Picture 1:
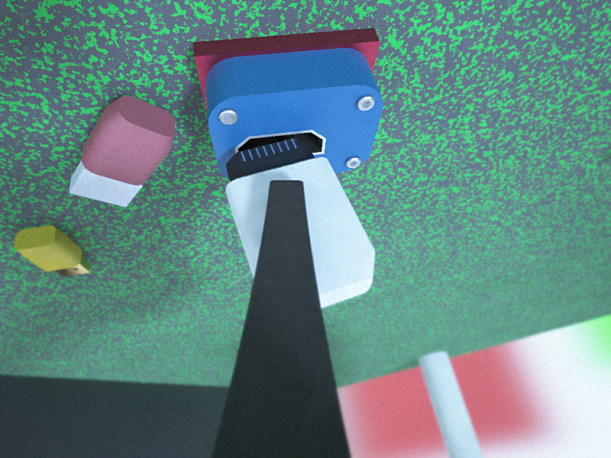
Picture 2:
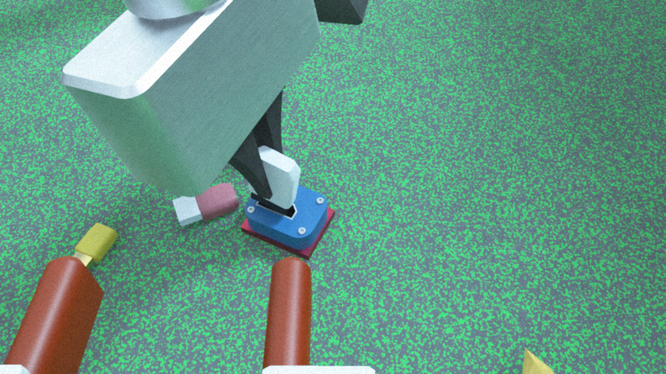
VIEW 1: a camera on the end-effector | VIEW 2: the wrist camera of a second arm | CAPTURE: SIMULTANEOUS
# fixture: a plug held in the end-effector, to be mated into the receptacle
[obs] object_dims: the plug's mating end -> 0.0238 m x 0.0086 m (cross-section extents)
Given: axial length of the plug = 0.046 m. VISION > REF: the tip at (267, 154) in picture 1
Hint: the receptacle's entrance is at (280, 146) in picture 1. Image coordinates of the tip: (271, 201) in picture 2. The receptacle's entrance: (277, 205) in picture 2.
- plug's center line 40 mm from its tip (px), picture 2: (274, 164)
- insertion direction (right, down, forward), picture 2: [0.02, 0.59, 0.81]

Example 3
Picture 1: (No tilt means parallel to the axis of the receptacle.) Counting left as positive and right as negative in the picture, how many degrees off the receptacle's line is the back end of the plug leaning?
-10°
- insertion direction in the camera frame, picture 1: [-0.17, -0.86, 0.48]
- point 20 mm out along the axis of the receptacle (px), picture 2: (274, 186)
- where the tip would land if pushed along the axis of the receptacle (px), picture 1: (266, 148)
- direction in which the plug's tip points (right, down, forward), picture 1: [-0.35, -0.81, 0.48]

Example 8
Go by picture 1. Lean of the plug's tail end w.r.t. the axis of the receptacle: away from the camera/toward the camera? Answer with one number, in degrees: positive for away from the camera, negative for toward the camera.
-1
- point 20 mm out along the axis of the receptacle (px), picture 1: (292, 204)
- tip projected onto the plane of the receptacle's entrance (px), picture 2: (271, 203)
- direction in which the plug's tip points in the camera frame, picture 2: [-0.15, 0.54, 0.83]
